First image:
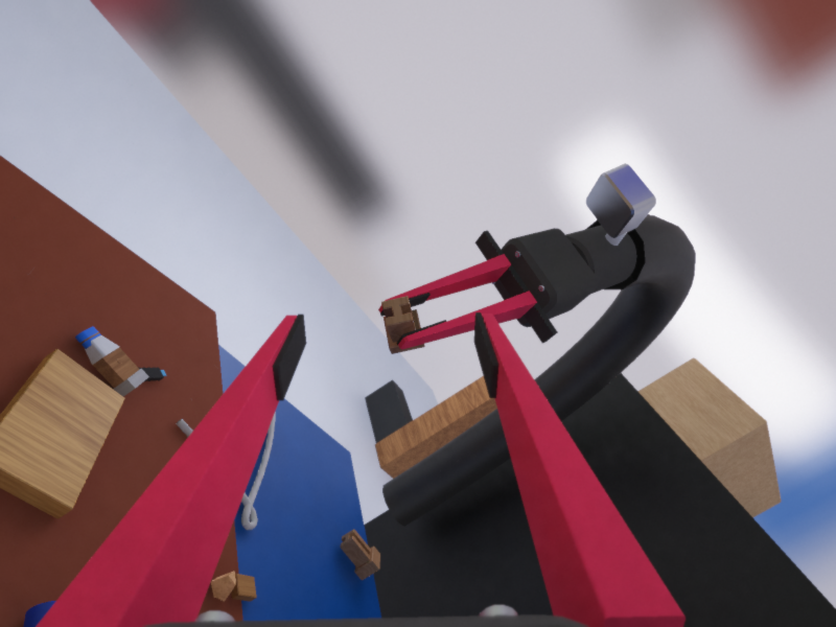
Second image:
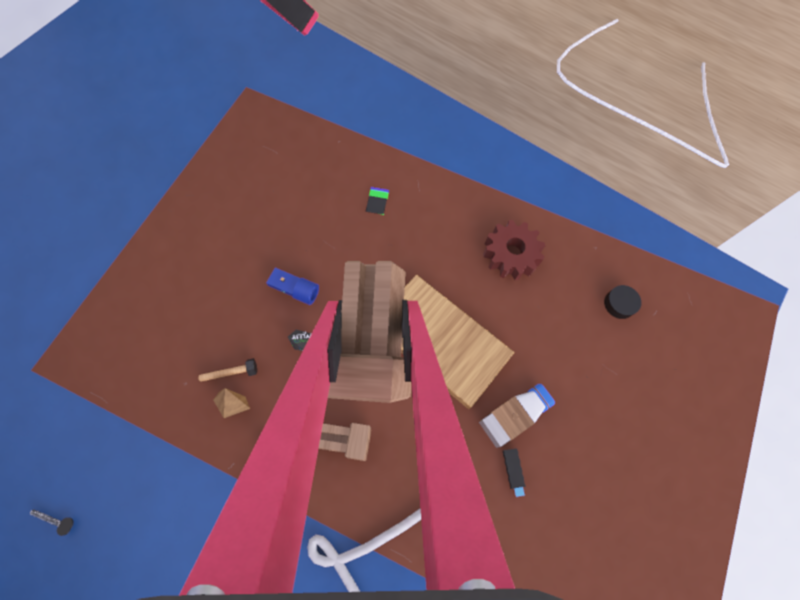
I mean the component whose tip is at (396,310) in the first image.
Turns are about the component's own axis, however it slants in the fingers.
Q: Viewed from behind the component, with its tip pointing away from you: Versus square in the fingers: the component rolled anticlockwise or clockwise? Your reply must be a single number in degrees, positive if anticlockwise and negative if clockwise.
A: 18

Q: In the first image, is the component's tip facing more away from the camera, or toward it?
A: Toward
